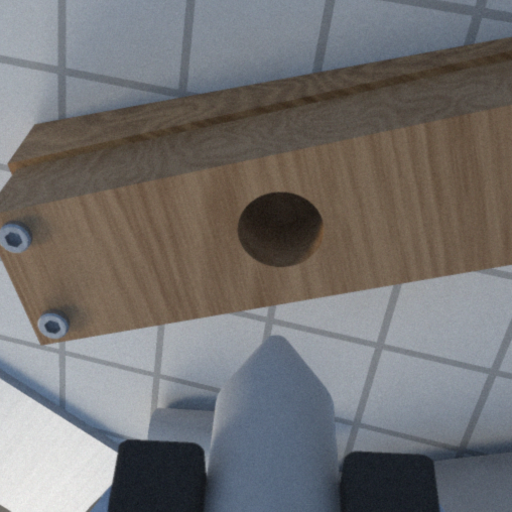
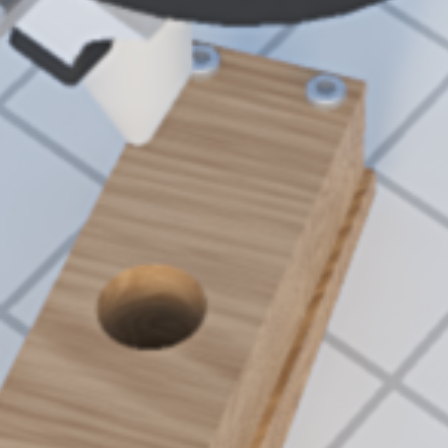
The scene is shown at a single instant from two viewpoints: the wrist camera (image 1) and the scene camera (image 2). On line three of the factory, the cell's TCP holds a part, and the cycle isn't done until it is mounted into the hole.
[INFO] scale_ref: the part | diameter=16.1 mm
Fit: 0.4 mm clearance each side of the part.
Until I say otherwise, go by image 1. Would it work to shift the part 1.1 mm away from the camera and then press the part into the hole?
Yes. It's already straight, so go ahead.
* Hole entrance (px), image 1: [280, 230]
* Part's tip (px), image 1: [276, 345]
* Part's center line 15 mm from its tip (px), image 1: [274, 413]
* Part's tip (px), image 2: [137, 134]
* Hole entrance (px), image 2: [151, 306]
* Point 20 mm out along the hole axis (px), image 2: [148, 220]
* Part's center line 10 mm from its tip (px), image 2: [136, 85]
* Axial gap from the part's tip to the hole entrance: 38.4 mm
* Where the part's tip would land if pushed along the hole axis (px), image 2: [144, 304]
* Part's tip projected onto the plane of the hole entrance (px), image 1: [279, 225]
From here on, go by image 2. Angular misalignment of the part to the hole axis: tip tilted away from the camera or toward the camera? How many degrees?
0.0°
